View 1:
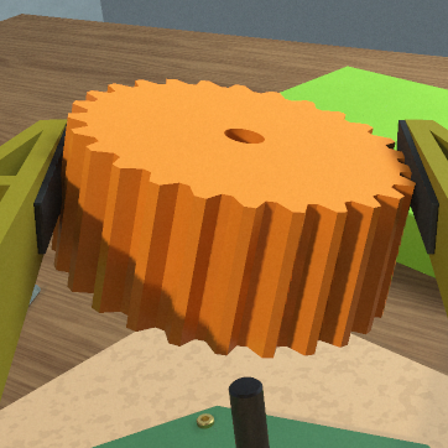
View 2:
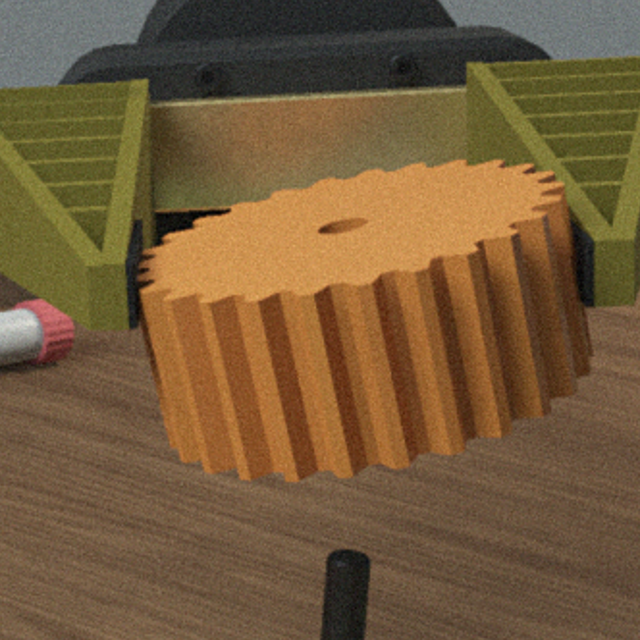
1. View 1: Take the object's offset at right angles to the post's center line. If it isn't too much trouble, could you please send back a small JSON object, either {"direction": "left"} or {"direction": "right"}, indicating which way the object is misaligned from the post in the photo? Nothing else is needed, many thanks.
{"direction": "left"}
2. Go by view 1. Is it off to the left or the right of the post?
left
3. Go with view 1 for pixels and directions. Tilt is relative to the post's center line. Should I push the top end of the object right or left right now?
Left
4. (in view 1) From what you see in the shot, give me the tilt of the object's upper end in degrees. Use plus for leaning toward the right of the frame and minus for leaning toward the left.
16.0°
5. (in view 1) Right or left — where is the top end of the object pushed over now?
It is pushed over to the right.
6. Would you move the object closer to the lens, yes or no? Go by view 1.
Yes
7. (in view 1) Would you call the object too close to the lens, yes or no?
No
